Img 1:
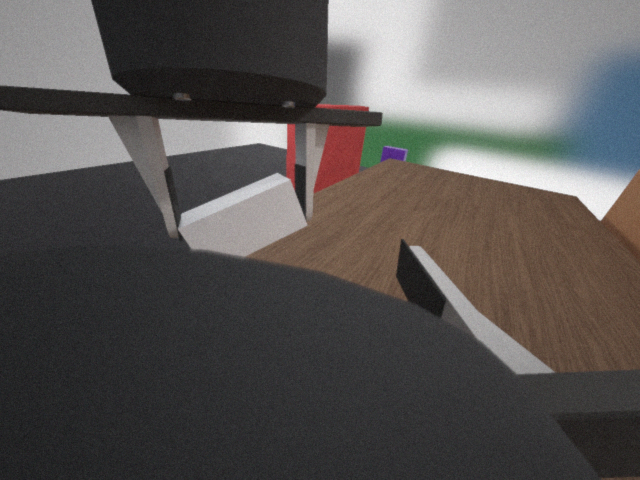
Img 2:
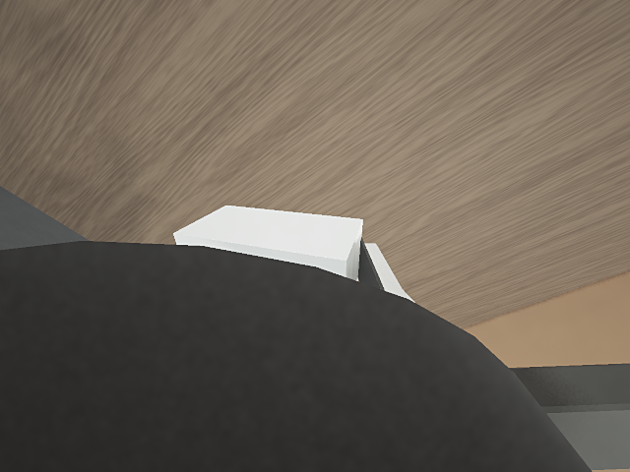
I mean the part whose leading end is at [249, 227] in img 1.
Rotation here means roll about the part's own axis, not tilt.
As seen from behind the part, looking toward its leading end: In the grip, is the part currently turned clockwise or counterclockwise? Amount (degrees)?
Clockwise, 20 degrees

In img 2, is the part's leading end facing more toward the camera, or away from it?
Away

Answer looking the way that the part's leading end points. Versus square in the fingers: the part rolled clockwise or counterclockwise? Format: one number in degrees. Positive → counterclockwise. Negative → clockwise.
-20

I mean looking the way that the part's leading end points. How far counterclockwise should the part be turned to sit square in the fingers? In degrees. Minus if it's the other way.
20
